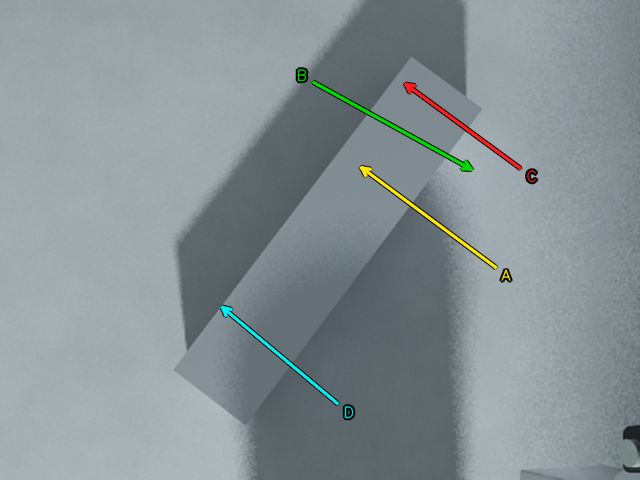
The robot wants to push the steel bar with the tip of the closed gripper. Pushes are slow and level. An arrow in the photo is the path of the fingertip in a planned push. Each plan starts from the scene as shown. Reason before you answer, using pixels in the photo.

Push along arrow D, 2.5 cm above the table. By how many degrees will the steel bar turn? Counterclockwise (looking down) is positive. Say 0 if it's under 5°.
Center of mass: [329, 240]
Path: [337, 403] to [222, 307]
Looking along the push, its line passes 4.3 cm left of the center of mass.
Pushing on the left turns it clockwise.
Answer: -31

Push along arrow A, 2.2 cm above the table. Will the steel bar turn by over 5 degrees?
Center of mass: [329, 240]
Path: [495, 267] to [361, 167]
Looking along the push, its line passes 2.8 cm right of the center of mass.
Pushing on the right turns it counterclockwise.
Answer: Yes

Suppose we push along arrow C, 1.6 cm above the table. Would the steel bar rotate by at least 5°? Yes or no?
Center of mass: [329, 240]
Path: [520, 168] to [405, 84]
Looking along the push, its line passes 6.5 cm right of the center of mass.
Pushing on the right turns it counterclockwise.
Answer: Yes
